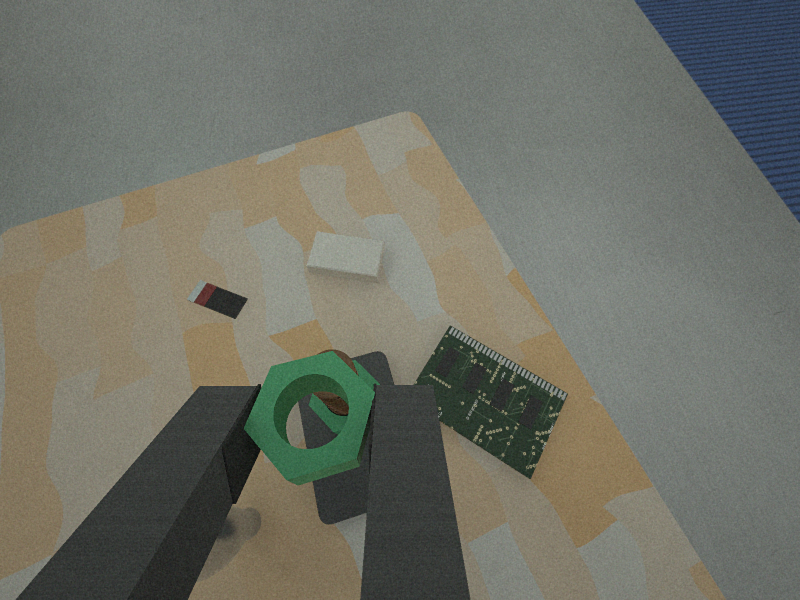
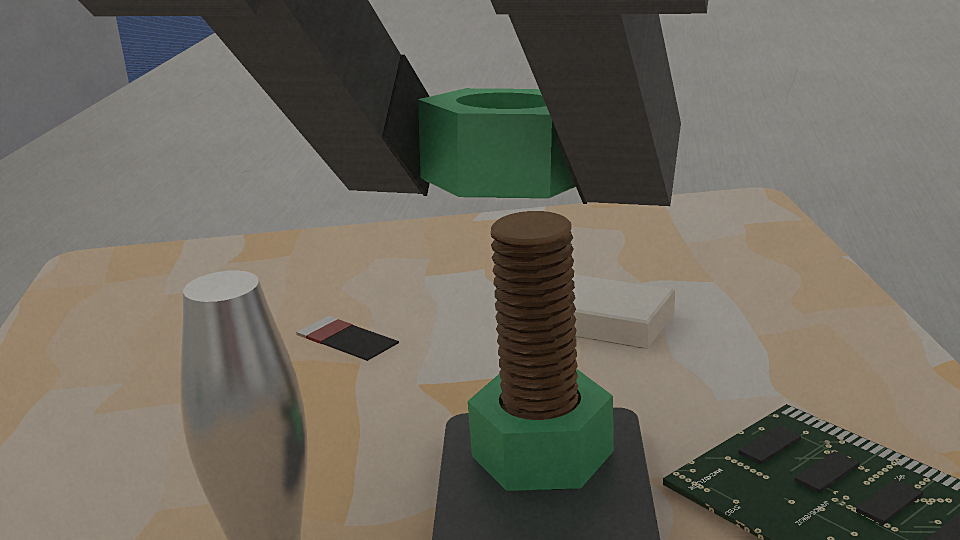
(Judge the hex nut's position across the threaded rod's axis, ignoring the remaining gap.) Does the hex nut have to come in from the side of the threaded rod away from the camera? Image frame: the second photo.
No
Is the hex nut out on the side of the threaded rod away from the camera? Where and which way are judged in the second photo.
No
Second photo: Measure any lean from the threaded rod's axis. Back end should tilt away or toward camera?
toward
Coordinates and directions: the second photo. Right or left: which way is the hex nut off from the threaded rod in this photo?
It's off to the left.
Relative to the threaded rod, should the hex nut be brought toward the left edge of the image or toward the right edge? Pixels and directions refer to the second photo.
It should be brought toward the right edge.
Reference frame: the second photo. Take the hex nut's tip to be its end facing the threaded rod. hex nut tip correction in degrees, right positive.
4
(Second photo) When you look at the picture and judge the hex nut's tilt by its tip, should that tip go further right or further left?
The tip should go further right.
